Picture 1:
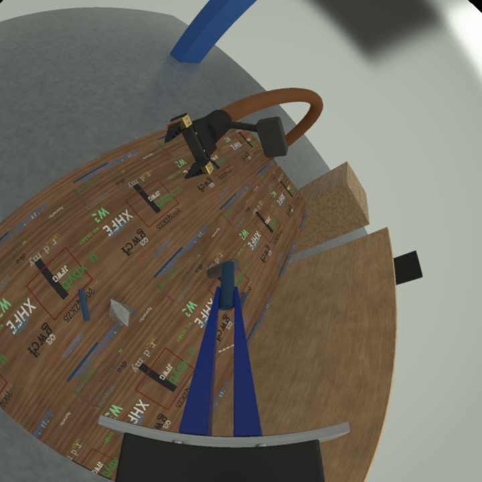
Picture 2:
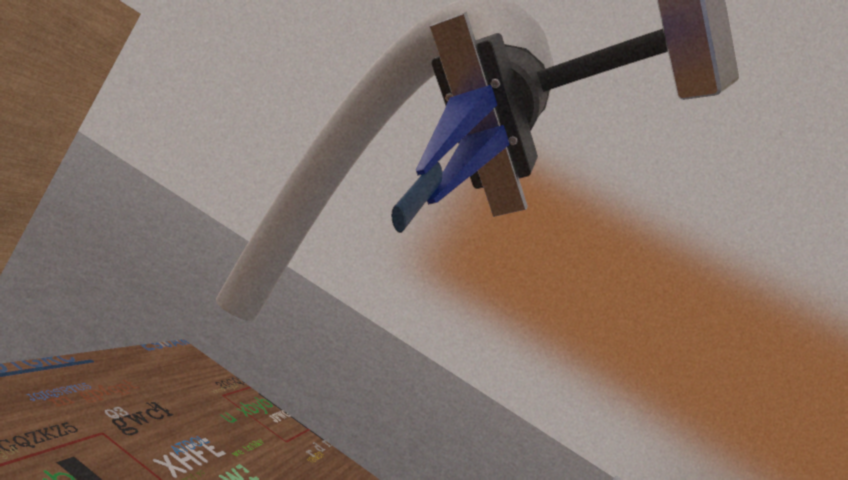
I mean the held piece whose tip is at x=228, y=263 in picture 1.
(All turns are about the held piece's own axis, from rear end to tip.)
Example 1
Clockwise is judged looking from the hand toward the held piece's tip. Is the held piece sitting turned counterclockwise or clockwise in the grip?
counterclockwise

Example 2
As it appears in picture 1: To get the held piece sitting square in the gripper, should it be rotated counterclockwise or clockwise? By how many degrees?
clockwise, 16 degrees

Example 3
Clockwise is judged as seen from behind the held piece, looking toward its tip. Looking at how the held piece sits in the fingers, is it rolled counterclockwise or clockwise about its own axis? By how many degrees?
counterclockwise, 16 degrees
